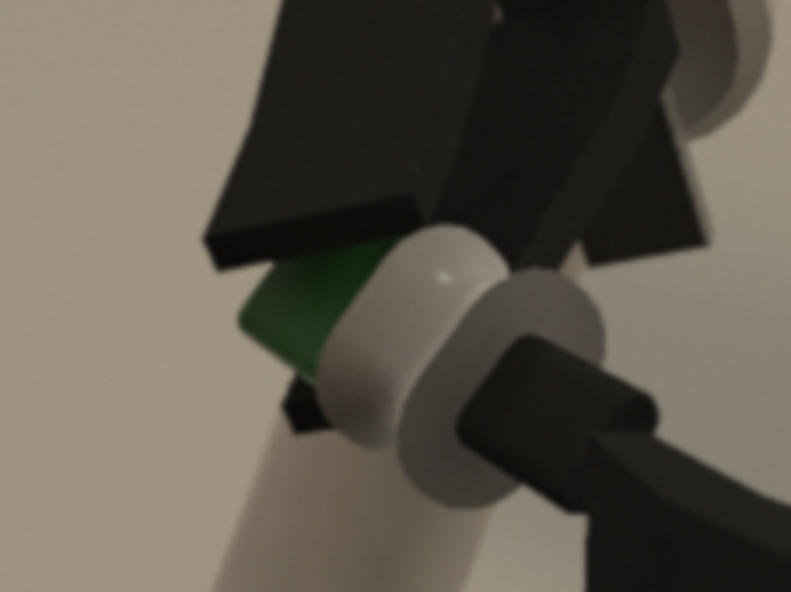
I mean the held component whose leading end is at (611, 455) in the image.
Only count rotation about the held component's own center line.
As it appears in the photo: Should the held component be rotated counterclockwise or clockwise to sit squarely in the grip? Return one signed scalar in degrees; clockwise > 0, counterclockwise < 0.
+24
